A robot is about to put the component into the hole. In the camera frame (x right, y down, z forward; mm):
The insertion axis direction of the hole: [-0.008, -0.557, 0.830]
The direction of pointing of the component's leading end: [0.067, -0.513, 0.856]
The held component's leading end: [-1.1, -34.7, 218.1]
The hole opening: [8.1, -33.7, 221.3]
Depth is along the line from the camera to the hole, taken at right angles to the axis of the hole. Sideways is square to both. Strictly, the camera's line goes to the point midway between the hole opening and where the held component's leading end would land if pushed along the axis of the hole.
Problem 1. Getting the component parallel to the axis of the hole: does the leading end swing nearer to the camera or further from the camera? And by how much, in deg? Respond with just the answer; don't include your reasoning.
3 degrees nearer
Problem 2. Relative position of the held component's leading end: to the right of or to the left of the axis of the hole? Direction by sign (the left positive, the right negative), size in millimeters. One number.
9.0
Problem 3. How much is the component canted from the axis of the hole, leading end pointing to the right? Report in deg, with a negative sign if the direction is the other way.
4
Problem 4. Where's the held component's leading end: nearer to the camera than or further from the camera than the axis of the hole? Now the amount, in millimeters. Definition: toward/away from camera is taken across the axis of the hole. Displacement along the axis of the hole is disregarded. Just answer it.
3.1 mm nearer
